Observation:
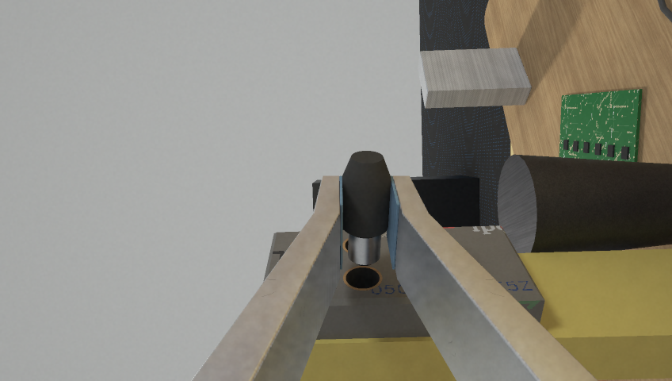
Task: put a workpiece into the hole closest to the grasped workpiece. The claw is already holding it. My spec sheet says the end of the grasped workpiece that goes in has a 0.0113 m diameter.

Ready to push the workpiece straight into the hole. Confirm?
No. Tilt the workpiece's tail end 2° left, pivoting on its leading end. Move the workpiece 0.5 mm left and 1.7 mm to the near side. Then guide it straight in.
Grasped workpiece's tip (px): [363, 259]
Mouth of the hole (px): [362, 277]
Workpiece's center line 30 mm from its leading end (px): [366, 182]
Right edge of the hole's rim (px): [379, 277]
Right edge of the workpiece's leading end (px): [375, 259]
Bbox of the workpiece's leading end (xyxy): [352, 253, 375, 266]
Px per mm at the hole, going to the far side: 1.8
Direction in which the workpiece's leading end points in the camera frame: [0.00, 0.89, 0.45]
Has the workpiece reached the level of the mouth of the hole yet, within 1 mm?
No
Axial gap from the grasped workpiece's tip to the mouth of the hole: 6.8 mm
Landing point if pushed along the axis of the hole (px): [364, 274]
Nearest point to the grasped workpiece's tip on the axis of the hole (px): [362, 262]
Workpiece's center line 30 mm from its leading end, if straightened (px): [363, 183]
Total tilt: 2°
